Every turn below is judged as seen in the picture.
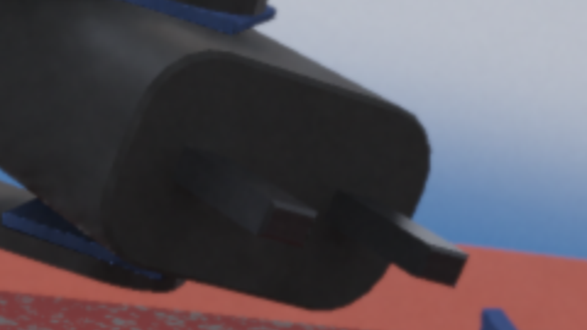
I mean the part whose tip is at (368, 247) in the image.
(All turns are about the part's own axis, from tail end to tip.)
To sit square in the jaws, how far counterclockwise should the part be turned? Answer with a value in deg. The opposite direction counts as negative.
8
